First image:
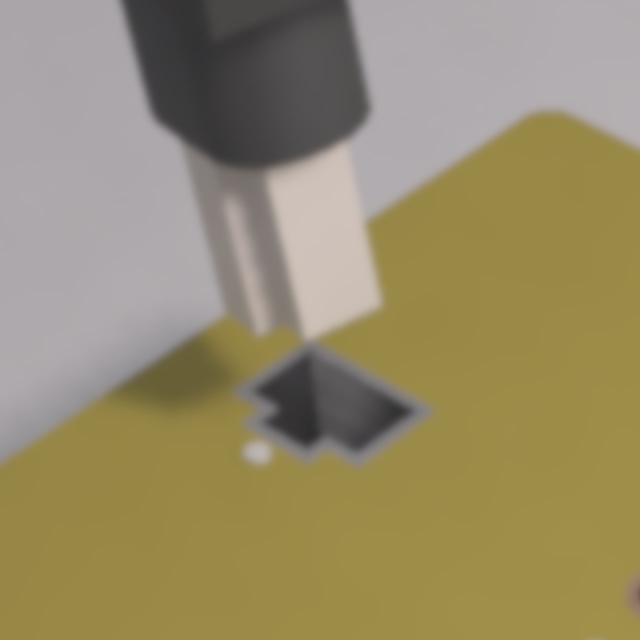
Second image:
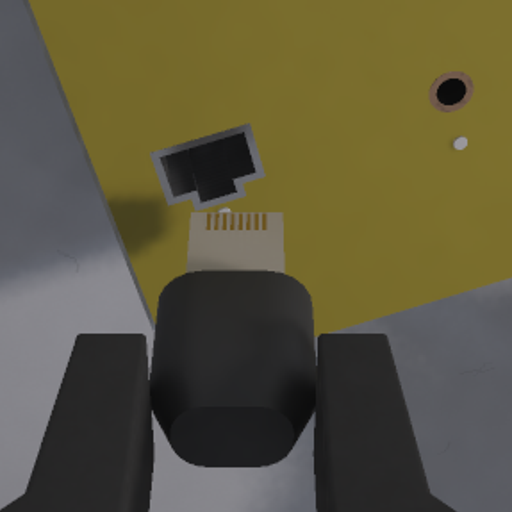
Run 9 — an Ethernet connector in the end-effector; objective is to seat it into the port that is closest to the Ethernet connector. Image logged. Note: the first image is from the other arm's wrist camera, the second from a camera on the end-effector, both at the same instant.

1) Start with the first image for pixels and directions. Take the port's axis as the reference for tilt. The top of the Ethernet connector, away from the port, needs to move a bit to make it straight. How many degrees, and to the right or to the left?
6.2° to the right

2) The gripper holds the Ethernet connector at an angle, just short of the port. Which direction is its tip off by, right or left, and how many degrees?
Right, 6.2 degrees

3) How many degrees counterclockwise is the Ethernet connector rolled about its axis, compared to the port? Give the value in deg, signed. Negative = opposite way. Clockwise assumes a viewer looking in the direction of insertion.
-13.6

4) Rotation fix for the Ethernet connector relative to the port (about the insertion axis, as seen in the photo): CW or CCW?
CCW

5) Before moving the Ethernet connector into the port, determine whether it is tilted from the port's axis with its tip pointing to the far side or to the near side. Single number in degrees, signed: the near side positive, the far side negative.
7.6

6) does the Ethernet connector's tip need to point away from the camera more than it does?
yes

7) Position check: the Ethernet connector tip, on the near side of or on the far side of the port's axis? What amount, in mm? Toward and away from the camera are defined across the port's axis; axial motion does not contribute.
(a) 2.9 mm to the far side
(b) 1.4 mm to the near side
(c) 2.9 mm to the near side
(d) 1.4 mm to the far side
c

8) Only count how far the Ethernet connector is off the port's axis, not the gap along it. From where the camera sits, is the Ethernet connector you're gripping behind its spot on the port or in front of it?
In front

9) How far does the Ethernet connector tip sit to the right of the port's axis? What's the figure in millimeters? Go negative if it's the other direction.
-1.3
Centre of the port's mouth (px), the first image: (333, 401)
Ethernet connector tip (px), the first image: (304, 297)
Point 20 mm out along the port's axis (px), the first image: (310, 191)
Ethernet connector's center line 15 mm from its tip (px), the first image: (261, 115)
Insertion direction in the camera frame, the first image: [-0.02, 0.66, 0.75]
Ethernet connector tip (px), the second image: (237, 232)
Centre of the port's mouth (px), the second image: (208, 164)
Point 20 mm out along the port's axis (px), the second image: (230, 251)
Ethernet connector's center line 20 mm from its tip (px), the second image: (234, 338)
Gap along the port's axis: 12.7 mm
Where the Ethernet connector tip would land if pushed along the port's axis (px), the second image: (223, 179)
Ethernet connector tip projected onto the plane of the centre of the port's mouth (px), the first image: (319, 426)

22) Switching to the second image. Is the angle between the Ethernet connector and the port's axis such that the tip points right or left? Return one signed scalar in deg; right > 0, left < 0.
9.8
